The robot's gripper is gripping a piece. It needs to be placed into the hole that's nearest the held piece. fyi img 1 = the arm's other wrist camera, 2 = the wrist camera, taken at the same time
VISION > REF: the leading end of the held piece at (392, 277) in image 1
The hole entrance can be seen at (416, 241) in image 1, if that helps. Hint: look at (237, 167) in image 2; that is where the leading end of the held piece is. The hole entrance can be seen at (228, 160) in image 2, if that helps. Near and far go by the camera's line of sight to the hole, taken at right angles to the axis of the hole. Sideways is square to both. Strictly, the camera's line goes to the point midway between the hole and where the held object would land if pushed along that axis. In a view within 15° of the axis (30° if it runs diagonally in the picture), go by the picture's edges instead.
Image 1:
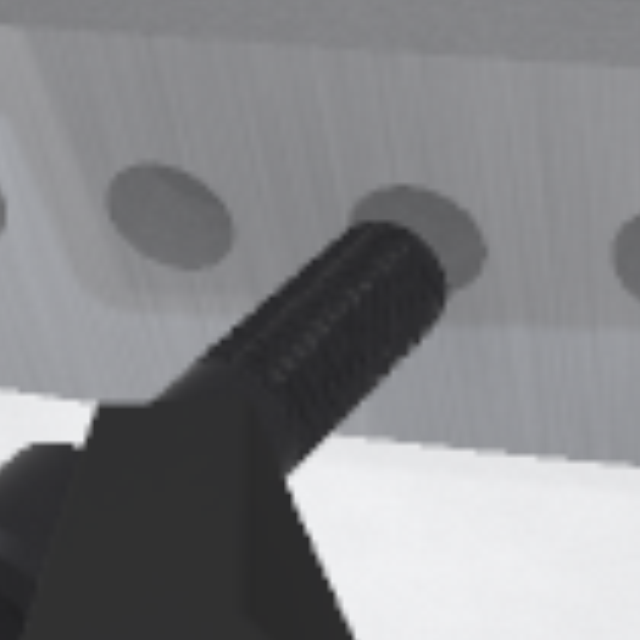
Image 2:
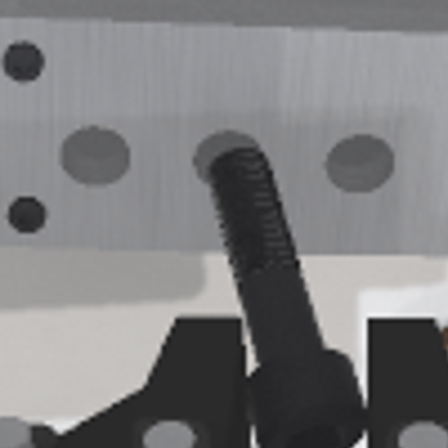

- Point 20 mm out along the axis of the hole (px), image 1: (325, 488)
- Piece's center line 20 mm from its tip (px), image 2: (274, 298)
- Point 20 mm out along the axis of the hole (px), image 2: (235, 256)
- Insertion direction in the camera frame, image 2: [-0.12, -0.49, 0.86]
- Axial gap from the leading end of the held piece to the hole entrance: 3 mm
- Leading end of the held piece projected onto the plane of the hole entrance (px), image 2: (236, 156)
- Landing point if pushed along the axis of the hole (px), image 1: (402, 248)
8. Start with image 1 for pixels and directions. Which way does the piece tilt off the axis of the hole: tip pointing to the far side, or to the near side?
Far side
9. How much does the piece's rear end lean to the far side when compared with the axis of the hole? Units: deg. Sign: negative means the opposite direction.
-10
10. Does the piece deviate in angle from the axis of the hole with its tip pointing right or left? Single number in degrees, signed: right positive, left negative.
+16
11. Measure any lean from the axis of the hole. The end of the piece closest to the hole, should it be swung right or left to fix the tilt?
It should be swung left.
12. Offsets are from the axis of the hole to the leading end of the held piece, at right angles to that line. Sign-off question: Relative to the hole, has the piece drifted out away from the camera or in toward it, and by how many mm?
Out away from the camera, 1 mm
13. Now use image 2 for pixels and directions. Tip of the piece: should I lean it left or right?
Right.
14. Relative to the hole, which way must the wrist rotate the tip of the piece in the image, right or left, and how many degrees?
Right, 9 degrees
